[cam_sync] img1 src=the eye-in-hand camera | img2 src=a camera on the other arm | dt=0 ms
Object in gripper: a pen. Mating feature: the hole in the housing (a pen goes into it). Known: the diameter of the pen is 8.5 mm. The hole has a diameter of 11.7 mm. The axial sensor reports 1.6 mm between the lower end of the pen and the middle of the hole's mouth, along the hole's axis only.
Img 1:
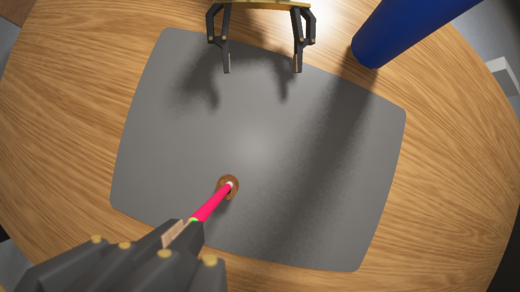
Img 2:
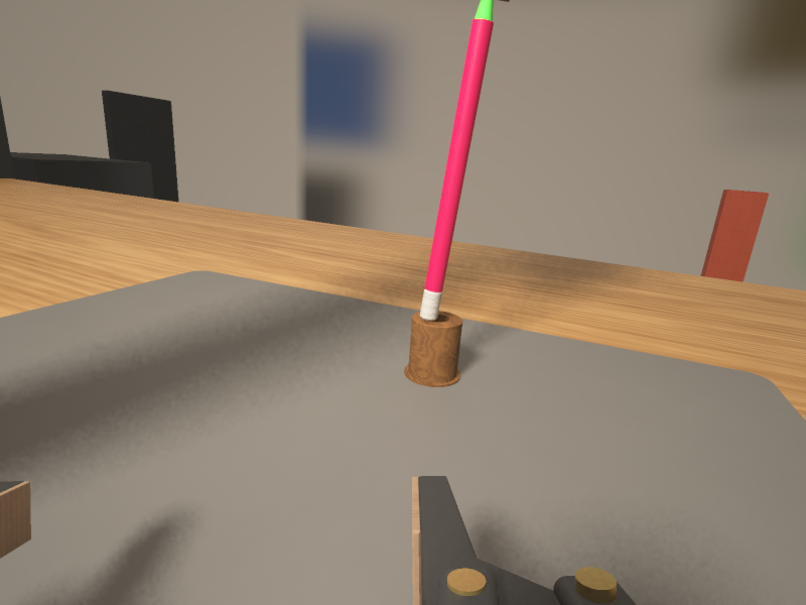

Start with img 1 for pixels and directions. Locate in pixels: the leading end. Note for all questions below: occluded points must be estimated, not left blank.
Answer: [229, 184]

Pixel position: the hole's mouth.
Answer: [225, 189]

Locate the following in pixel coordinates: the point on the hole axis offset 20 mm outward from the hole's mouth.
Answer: [224, 193]

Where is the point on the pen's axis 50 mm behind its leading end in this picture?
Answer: [220, 194]

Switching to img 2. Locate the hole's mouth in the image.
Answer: [437, 318]

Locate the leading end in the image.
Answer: [428, 318]

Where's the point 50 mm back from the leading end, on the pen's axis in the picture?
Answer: [447, 213]

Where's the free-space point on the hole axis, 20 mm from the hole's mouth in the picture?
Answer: [441, 278]

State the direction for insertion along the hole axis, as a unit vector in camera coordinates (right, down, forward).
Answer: [-0.07, 0.95, 0.29]

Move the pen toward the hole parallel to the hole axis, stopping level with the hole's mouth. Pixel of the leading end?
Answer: [427, 321]

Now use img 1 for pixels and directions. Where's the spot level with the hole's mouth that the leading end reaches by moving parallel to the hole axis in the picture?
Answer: [229, 184]

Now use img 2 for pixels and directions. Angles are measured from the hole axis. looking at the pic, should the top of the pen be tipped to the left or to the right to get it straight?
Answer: left

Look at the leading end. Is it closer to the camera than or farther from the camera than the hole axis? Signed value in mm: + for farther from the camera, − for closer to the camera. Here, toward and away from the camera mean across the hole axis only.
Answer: -6.4
